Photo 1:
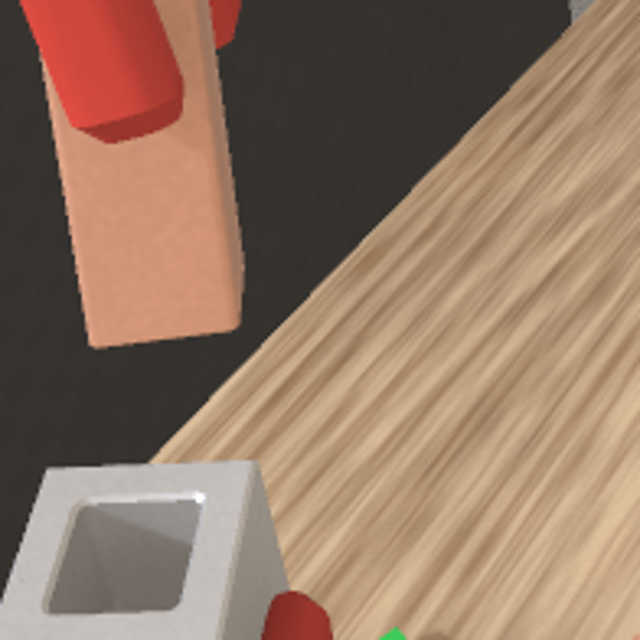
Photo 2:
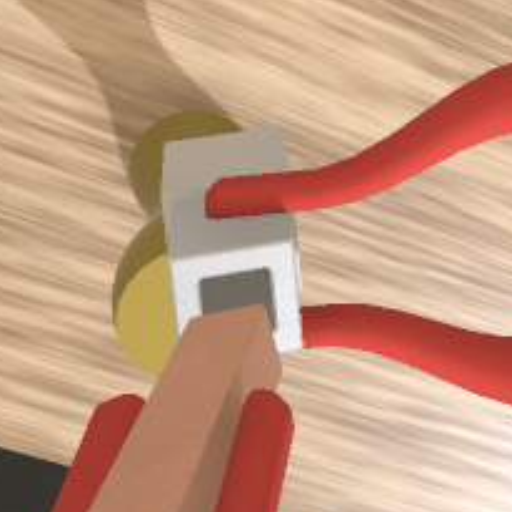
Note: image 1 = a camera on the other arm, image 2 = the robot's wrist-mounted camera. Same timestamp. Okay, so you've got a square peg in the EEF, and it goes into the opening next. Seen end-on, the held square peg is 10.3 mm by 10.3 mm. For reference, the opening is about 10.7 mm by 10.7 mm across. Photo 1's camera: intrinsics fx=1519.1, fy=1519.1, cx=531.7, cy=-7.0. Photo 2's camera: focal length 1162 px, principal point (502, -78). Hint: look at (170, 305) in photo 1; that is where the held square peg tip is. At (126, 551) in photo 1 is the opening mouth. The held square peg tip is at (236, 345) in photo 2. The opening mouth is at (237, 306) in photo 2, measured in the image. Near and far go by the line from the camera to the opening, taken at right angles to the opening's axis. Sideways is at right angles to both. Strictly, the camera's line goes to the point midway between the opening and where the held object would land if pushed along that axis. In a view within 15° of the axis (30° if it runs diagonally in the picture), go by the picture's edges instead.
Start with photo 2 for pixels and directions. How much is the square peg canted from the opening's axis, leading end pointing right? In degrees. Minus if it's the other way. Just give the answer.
15.6
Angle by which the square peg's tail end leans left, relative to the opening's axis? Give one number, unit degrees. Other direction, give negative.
15.6
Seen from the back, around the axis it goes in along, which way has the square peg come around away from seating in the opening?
Counterclockwise
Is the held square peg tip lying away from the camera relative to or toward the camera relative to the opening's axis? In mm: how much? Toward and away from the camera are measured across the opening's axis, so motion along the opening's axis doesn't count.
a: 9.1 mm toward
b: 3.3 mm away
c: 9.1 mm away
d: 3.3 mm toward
a
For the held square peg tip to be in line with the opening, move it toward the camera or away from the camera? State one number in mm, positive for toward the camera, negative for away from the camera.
-9.1
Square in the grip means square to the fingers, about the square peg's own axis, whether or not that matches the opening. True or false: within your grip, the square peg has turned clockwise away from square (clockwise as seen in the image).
False
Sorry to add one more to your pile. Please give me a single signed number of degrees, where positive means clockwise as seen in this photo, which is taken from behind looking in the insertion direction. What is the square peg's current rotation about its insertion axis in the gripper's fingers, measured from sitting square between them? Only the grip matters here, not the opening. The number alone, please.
-9.7
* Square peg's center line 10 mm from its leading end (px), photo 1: (151, 178)
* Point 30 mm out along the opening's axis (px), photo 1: (35, 281)
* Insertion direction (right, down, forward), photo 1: [0.07, 0.84, 0.54]
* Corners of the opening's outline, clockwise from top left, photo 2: (198, 280), (269, 268), (275, 331), (205, 344)
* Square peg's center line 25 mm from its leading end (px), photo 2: (180, 474)
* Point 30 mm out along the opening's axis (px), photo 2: (245, 422)
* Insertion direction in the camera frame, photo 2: [-0.25, -0.18, 0.95]
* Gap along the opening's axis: 26.9 mm
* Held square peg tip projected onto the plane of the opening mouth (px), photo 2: (230, 251)
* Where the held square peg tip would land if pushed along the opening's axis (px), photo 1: (236, 545)
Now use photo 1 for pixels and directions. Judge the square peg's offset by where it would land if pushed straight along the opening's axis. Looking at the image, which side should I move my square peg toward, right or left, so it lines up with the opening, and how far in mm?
Left, 8.3 mm
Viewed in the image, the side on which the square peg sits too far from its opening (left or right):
Right
